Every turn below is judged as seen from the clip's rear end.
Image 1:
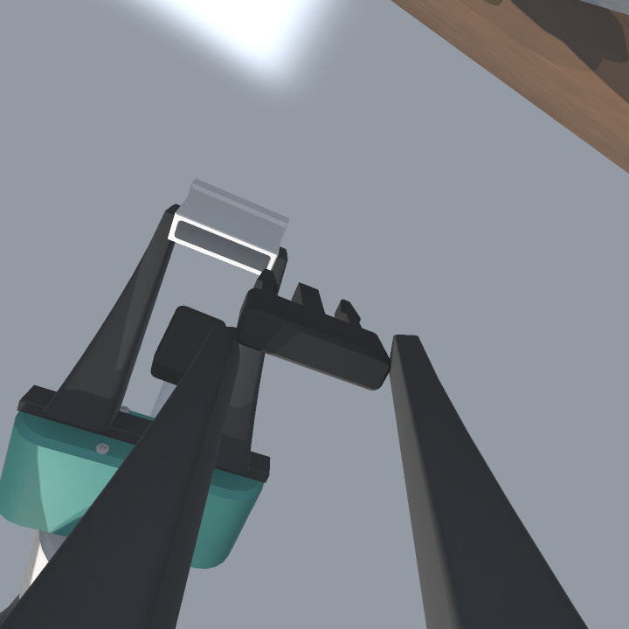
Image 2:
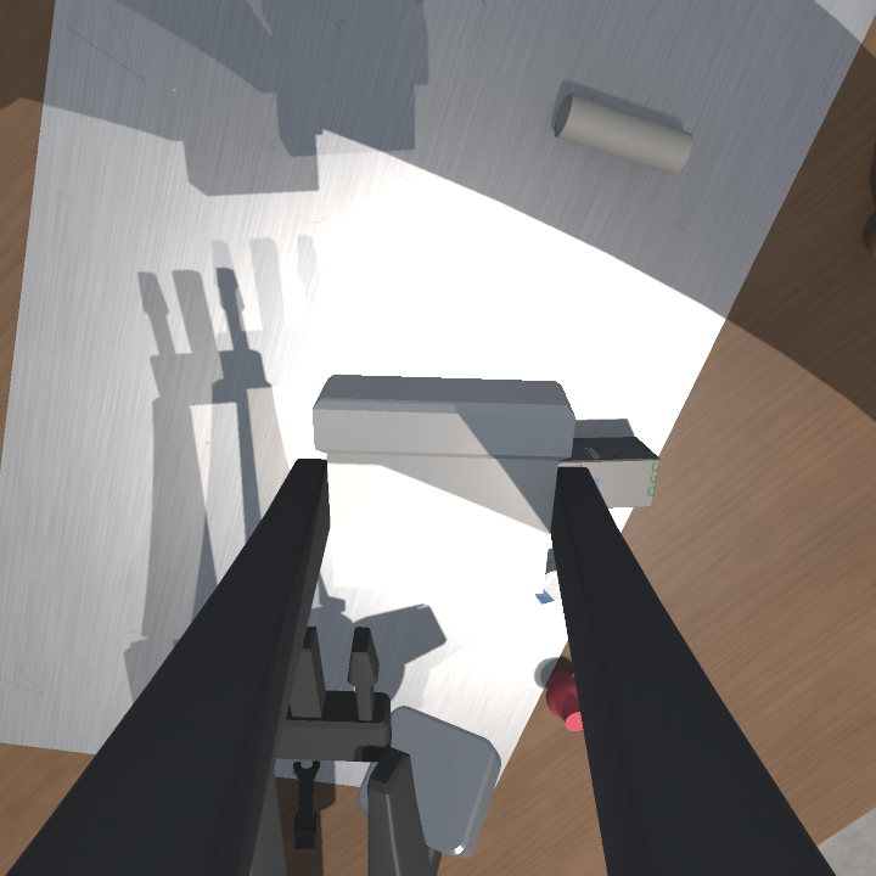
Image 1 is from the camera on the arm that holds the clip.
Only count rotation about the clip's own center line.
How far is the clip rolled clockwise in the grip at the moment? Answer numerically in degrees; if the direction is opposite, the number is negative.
21
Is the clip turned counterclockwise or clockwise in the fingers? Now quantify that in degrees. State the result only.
clockwise, 21°
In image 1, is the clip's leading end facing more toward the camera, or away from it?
away
